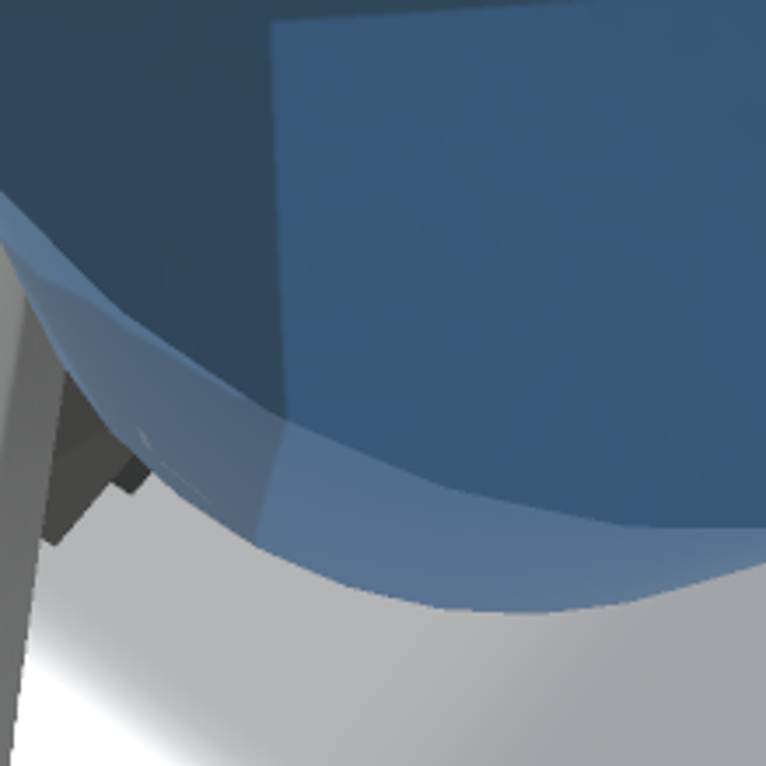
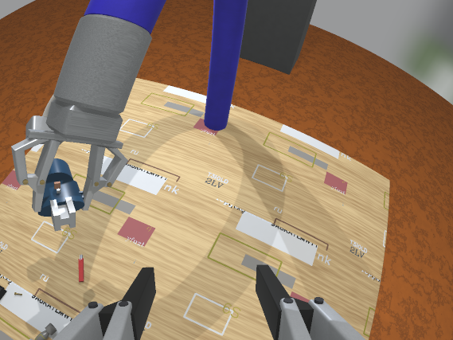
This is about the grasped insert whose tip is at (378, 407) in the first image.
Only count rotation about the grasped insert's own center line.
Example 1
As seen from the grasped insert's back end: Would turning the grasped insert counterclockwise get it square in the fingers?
yes

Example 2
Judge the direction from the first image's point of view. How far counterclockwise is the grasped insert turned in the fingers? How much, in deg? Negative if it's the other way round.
-19

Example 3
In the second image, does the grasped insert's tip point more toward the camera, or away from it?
toward

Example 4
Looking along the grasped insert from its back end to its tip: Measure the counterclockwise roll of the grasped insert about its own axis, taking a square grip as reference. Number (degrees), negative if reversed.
-19
